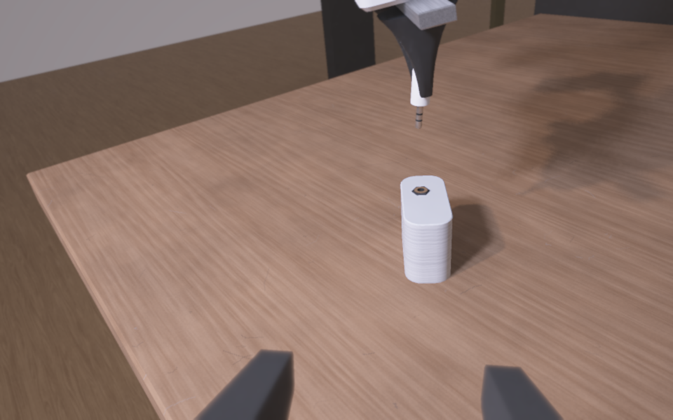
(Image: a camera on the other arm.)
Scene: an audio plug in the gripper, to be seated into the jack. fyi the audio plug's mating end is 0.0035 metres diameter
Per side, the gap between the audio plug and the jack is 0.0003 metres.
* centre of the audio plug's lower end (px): [418, 127]
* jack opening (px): [420, 189]
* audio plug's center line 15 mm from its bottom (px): [420, 100]
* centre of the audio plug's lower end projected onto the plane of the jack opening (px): [418, 189]
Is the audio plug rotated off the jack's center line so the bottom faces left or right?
left
